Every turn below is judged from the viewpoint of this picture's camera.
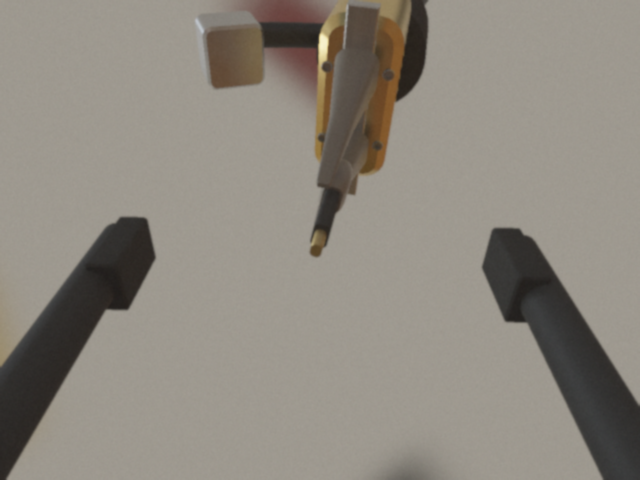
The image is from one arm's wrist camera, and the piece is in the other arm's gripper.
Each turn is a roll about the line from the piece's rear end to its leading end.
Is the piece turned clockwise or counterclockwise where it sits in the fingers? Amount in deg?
Clockwise, 8°

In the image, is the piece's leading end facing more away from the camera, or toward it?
Toward
